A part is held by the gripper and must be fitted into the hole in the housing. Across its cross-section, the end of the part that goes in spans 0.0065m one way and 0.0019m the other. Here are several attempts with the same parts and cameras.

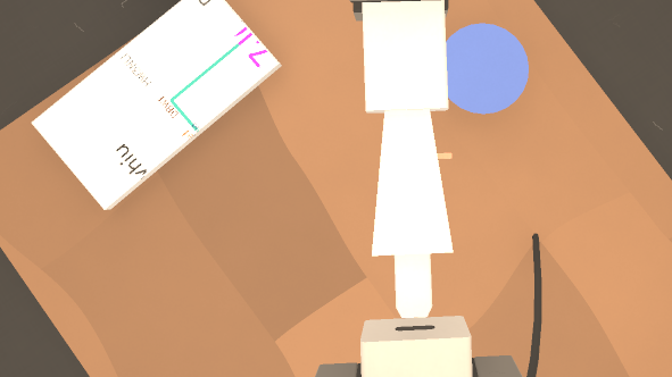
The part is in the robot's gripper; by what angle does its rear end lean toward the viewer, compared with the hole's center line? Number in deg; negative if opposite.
0.0
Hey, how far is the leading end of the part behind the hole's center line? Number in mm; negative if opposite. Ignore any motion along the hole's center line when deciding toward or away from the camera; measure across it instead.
0.0
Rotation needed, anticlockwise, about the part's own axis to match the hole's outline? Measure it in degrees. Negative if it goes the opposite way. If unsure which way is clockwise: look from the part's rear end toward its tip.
0.0
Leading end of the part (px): x=414, y=316
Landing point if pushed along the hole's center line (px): x=414, y=328

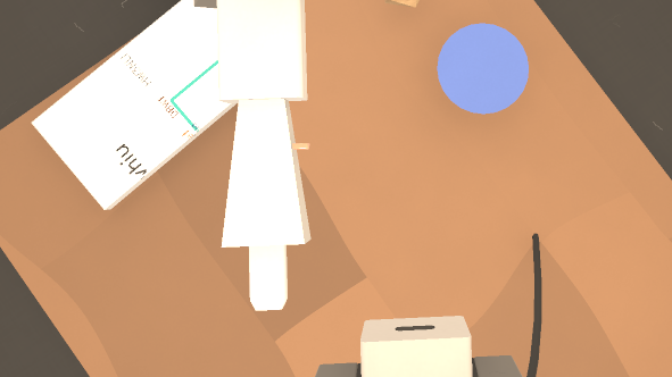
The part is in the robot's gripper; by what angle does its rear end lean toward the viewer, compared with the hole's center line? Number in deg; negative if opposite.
0.0
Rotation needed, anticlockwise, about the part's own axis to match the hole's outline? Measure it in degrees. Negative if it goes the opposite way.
1.1
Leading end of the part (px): x=269, y=309
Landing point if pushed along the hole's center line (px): x=269, y=336

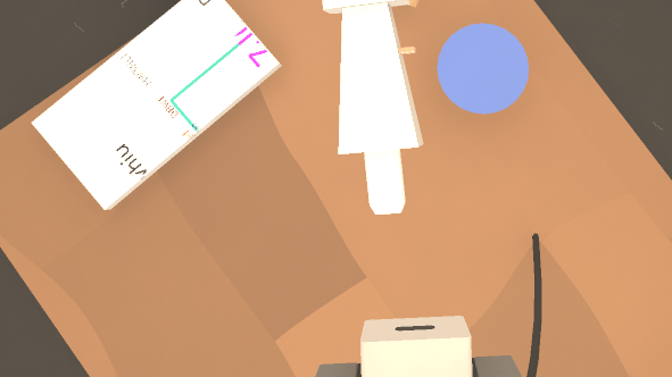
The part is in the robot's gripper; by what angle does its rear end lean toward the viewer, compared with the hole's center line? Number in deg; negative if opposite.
4.9
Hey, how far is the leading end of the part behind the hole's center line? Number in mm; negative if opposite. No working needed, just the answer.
-0.4
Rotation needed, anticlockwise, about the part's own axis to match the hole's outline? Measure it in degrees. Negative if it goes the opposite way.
10.1
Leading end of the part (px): x=388, y=213
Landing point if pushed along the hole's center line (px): x=392, y=329

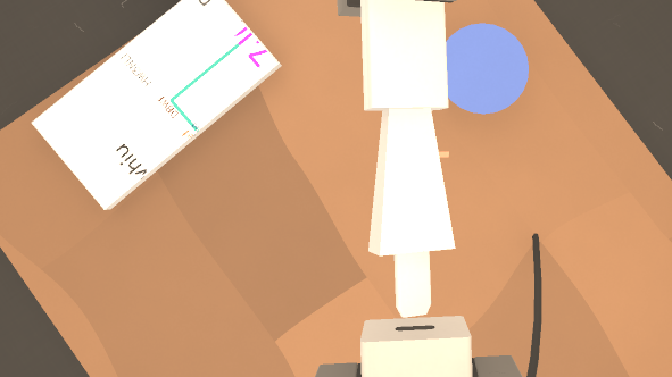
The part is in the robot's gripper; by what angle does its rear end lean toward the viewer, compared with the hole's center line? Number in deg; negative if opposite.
0.0
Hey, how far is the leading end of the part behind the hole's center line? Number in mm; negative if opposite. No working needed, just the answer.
0.0
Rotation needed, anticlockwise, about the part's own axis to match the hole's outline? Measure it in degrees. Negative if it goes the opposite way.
-20.3
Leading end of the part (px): x=414, y=315
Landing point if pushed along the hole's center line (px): x=414, y=328

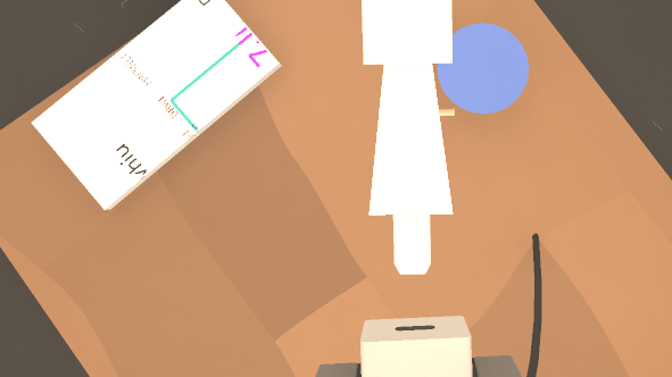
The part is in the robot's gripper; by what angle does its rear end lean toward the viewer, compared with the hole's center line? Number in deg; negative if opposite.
10.7
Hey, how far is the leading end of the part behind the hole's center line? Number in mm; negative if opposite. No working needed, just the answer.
-1.3
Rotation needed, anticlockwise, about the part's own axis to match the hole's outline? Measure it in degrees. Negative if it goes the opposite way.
3.2
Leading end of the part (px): x=412, y=272
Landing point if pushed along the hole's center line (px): x=414, y=330

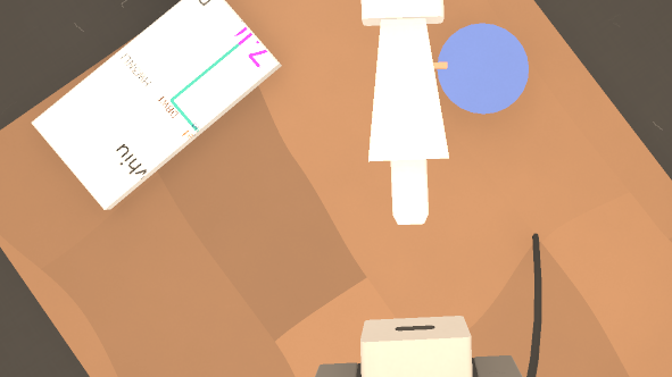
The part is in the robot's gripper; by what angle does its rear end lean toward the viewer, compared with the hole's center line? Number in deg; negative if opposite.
0.0
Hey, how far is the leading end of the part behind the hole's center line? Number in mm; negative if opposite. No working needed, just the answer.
0.0
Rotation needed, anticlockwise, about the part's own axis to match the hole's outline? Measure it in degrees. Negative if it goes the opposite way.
0.0
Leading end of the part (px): x=411, y=224
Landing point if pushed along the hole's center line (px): x=414, y=328

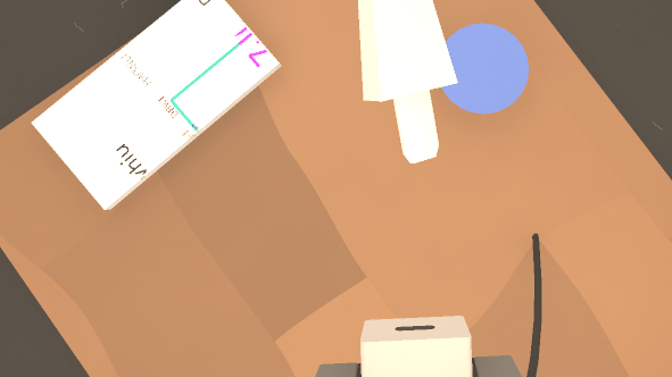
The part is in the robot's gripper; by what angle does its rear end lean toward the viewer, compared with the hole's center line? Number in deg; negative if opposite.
13.0
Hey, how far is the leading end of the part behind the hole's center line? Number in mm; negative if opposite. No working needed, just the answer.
-8.8
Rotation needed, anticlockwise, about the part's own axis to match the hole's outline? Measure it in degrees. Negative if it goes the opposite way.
-27.5
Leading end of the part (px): x=423, y=159
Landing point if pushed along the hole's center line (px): x=429, y=342

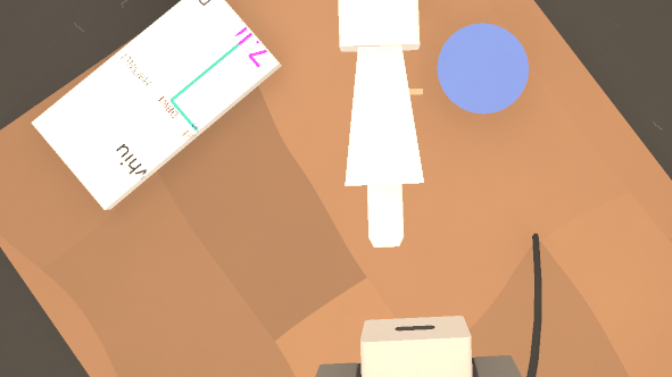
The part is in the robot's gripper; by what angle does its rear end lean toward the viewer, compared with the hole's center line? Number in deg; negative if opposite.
0.0
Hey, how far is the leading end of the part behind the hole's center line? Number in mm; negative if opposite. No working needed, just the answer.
3.2
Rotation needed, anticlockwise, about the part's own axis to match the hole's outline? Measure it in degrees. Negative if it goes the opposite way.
-2.0
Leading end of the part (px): x=386, y=246
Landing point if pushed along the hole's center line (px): x=389, y=324
